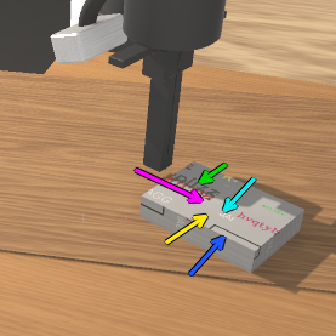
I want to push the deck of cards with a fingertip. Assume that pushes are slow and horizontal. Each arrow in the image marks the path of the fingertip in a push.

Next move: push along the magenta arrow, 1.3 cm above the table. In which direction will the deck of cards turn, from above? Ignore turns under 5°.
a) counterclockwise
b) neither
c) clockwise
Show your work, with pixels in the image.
The push goes from (136, 170) to (200, 200).
In the image, it goes mostly right.
The center of mass is at (220, 213).
The push's line passes through the center of mass.
Pushing right, through the center of mass, slides it with almost no turn.
Answer: b
